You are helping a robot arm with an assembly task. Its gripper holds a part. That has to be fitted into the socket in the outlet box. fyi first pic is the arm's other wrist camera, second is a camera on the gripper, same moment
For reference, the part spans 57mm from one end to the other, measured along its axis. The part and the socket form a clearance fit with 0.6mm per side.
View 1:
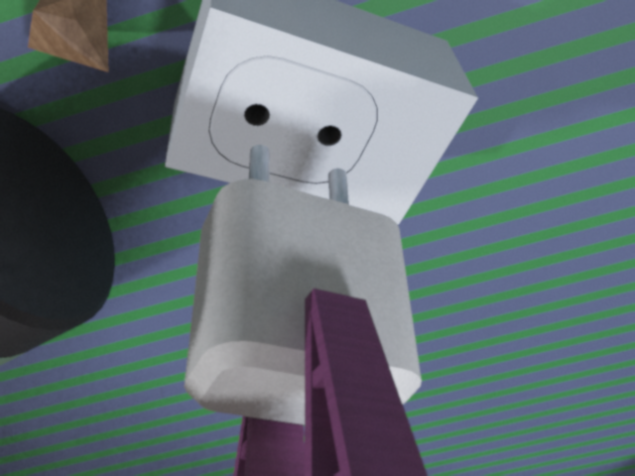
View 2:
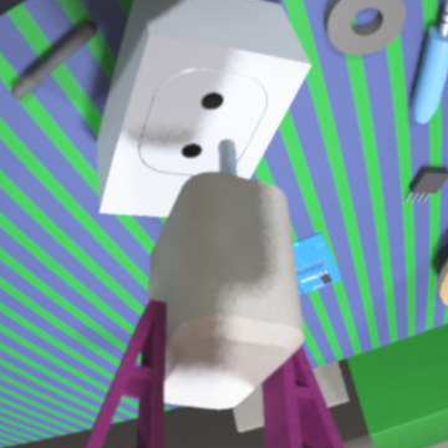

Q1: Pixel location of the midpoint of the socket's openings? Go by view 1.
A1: (293, 125)

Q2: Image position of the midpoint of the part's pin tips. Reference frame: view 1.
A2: (299, 162)

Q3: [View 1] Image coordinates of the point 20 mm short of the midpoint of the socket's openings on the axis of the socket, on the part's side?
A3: (299, 174)

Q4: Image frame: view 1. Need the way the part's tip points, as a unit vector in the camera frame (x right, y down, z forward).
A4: [-0.03, -0.79, 0.62]

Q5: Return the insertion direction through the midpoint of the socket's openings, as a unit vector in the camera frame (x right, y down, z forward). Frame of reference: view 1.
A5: [-0.09, -0.68, 0.73]

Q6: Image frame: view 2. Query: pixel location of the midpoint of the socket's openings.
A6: (201, 127)

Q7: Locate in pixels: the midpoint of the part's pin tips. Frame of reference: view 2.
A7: (213, 169)

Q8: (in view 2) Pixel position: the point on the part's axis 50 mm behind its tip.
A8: (216, 345)

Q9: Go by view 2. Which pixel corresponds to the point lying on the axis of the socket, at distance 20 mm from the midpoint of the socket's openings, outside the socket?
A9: (214, 181)

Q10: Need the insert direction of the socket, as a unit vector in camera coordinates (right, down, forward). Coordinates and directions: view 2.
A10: [-0.19, -0.81, 0.56]

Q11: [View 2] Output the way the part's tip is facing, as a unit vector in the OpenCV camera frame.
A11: [-0.03, -0.79, 0.62]

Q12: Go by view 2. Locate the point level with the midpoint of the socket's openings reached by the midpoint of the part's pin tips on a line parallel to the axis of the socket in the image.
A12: (203, 127)

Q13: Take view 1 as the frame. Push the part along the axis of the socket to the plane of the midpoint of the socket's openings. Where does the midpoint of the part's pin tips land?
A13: (294, 123)

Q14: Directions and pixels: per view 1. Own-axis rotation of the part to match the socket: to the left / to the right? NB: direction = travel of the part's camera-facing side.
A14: Left

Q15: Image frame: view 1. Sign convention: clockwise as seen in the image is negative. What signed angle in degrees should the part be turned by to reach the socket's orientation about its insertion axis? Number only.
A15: 2

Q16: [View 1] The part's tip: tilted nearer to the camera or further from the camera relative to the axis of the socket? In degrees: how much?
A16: Nearer, 9°

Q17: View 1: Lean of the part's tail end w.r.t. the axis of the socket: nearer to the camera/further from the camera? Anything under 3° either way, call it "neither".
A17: Further

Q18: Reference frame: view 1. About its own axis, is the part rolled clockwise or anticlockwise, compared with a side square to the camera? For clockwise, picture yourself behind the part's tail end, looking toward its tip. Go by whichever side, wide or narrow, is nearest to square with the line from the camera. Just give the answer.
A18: Clockwise

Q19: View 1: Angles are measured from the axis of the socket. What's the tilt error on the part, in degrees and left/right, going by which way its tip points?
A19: 4° right

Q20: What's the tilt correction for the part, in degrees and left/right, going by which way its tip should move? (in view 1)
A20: 4° left

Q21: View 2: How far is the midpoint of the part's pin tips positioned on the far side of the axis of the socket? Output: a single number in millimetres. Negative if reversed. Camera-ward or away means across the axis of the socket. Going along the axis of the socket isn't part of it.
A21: +0.3

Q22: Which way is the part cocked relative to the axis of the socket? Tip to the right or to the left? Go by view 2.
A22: Right

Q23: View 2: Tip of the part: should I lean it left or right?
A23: Left.
